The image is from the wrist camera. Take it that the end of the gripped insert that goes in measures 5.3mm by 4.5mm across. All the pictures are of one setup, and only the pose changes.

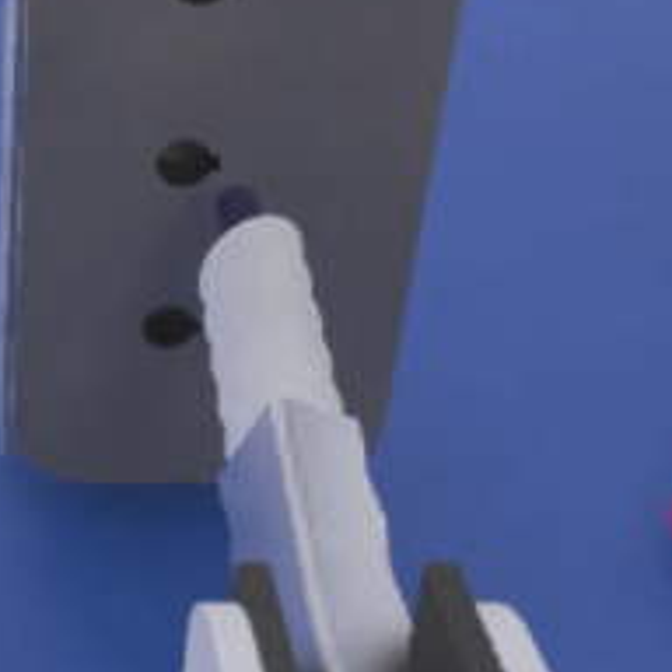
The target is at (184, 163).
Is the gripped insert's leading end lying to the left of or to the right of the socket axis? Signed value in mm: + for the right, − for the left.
4

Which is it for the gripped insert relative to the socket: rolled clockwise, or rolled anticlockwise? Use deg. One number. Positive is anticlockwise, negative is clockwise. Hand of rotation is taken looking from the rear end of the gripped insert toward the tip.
-21

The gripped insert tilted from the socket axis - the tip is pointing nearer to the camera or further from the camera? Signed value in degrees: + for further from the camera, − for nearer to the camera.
-4

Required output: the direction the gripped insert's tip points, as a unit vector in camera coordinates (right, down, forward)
[0.03, -0.59, 0.80]

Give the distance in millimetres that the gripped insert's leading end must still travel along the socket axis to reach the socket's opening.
7 mm

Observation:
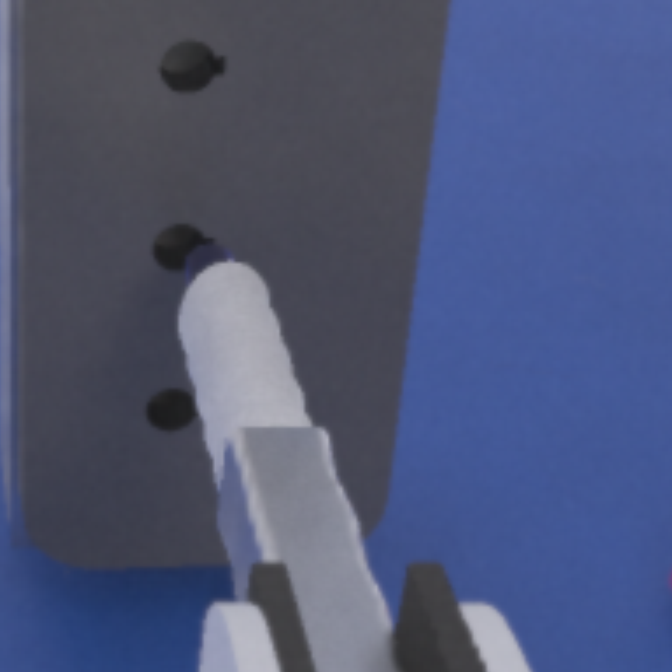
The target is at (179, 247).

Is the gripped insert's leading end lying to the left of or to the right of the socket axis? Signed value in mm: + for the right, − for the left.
2

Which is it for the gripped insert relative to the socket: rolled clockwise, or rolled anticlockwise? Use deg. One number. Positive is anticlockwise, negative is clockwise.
-2

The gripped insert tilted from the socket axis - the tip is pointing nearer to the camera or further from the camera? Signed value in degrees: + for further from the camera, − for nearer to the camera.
-1

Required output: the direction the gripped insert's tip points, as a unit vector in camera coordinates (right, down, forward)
[0.00, -0.49, 0.87]

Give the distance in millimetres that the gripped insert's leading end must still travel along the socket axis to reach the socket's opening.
7 mm

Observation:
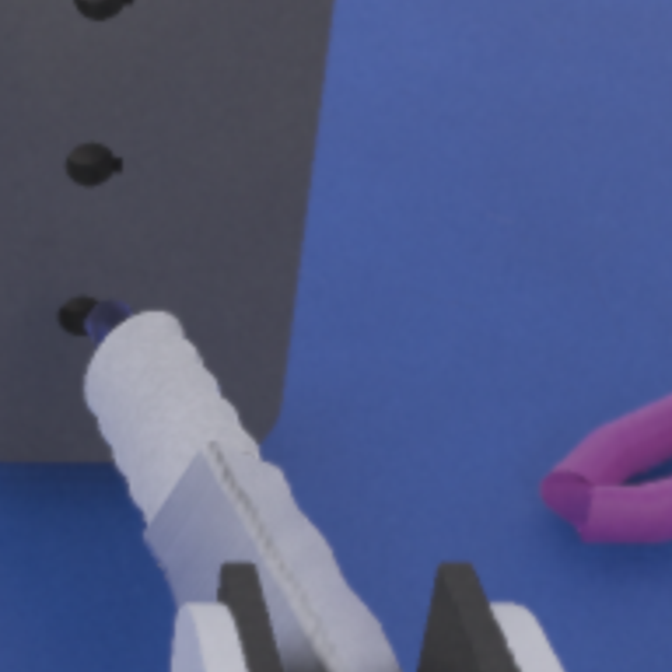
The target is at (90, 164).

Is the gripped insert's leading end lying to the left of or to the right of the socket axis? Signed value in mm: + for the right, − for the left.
-1

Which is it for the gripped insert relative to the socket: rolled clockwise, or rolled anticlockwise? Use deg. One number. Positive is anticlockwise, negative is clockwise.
-29

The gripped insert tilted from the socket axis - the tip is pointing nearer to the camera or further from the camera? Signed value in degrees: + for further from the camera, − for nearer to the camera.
4

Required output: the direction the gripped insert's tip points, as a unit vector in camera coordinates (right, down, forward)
[-0.15, -0.39, 0.91]

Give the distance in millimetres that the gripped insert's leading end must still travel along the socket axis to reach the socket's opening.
24 mm

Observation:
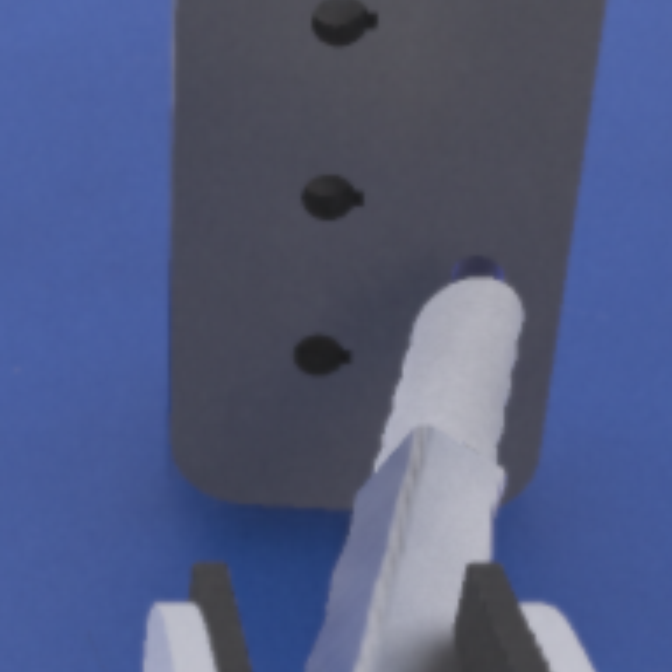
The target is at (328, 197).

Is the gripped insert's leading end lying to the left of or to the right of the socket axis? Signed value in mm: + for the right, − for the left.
12

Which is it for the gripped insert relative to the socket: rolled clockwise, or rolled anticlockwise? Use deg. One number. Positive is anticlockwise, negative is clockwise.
-27

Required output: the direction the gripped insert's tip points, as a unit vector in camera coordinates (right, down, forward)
[0.38, -0.47, 0.80]

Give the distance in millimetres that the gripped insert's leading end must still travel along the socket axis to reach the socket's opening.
15 mm

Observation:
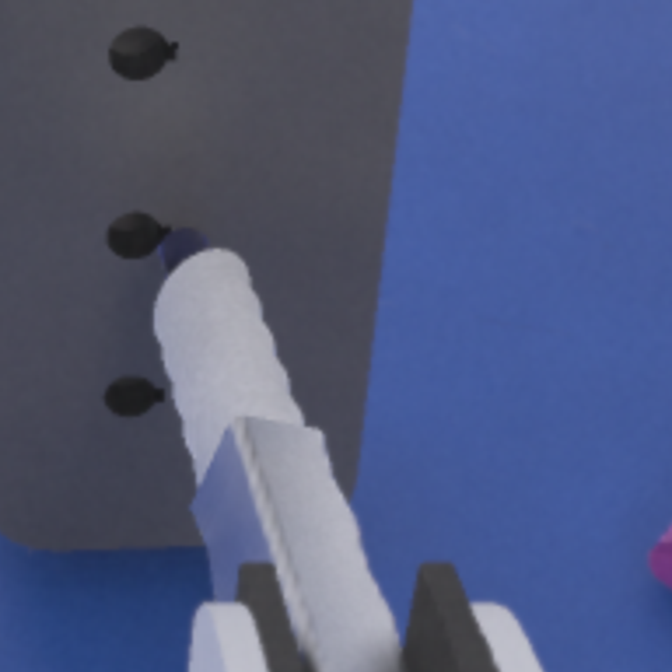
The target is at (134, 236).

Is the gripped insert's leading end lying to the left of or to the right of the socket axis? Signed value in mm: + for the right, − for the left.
4

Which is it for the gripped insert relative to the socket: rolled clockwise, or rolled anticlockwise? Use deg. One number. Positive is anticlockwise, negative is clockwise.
-18

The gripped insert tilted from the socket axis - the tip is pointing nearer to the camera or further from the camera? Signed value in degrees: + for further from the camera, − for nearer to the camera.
0

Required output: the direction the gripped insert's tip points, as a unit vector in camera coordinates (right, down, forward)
[-0.04, -0.52, 0.85]

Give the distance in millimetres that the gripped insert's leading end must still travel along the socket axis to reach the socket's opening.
2 mm

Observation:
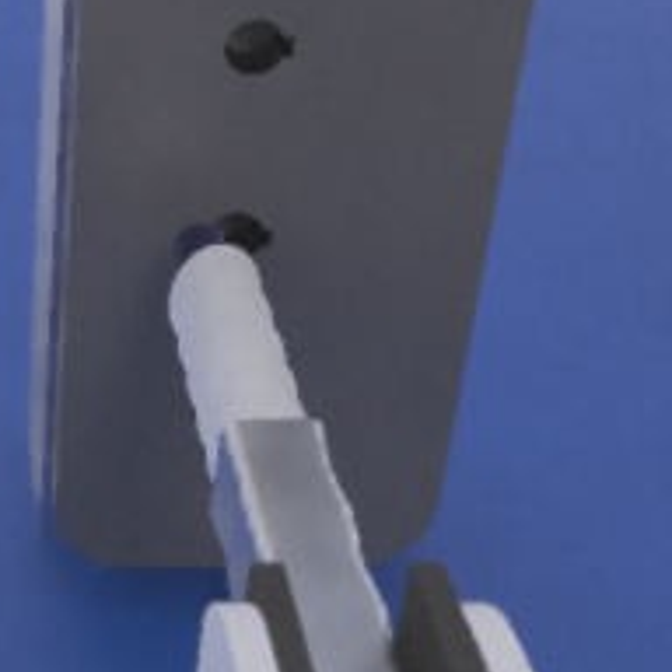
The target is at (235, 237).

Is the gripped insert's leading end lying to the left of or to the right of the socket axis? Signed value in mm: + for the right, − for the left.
-3

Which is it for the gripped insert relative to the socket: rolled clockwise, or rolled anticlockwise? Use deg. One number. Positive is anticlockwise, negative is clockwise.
0

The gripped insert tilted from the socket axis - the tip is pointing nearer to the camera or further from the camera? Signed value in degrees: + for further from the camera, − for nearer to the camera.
-3

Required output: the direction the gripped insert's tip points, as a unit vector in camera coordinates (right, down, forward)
[-0.02, -0.53, 0.85]

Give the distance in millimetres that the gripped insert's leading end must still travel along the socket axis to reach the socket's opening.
0 mm

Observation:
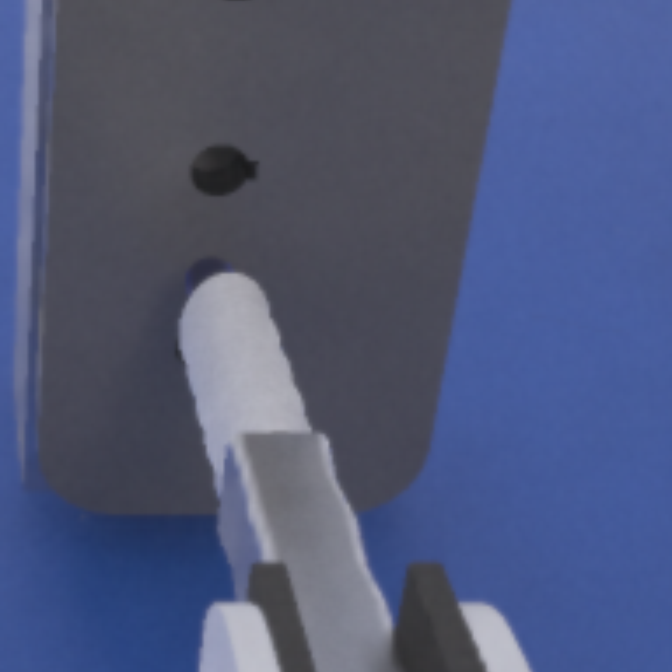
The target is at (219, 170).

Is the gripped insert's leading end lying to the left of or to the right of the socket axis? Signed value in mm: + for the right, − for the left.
-4

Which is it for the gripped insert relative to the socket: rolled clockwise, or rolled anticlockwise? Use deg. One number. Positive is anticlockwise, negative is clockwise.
0

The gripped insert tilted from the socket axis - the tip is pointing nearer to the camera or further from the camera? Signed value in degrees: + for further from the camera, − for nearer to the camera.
1

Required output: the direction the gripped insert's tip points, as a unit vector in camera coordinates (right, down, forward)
[0.00, -0.47, 0.89]

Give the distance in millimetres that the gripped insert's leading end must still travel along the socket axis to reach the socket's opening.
0 mm

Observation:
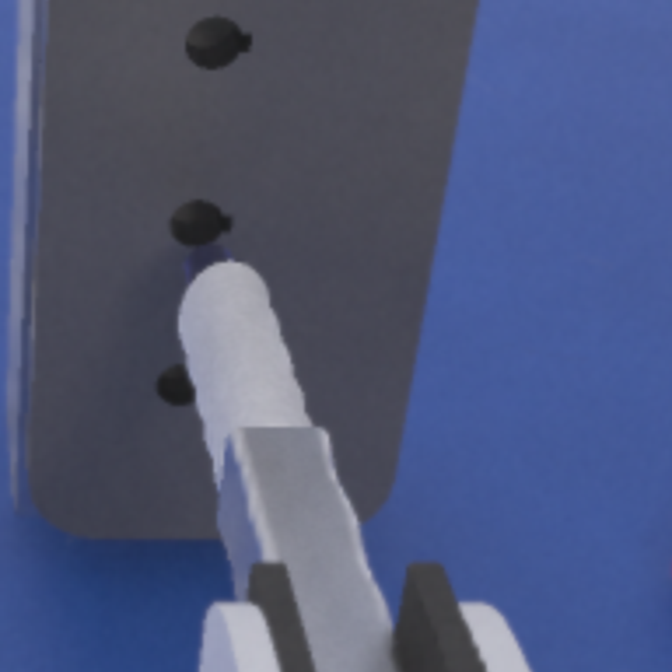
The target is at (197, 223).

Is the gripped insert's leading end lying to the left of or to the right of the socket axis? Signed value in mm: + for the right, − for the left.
0

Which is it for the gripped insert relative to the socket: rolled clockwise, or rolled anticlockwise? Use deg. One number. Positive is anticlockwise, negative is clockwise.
0

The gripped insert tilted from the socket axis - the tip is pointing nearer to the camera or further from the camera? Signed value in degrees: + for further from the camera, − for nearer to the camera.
0

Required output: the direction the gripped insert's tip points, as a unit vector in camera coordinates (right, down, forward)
[0.00, -0.49, 0.87]

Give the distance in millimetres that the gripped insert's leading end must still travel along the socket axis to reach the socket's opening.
7 mm
